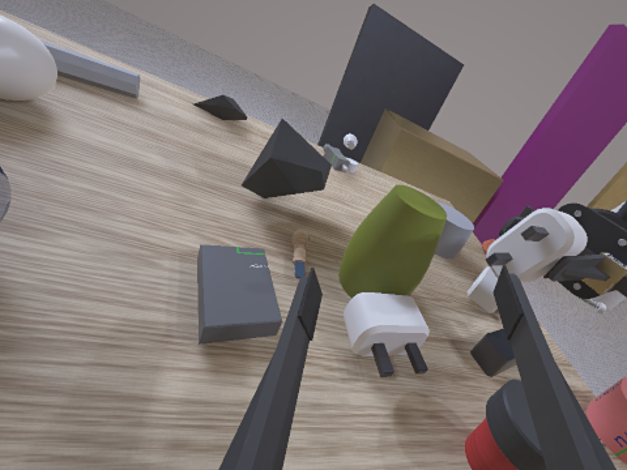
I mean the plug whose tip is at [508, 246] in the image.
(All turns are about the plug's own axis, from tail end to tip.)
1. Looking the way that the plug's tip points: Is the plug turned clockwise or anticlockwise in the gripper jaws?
anticlockwise
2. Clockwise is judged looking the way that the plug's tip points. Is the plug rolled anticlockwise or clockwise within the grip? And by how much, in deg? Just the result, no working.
anticlockwise, 15°
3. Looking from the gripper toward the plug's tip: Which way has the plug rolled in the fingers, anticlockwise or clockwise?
anticlockwise
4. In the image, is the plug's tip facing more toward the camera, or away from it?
toward
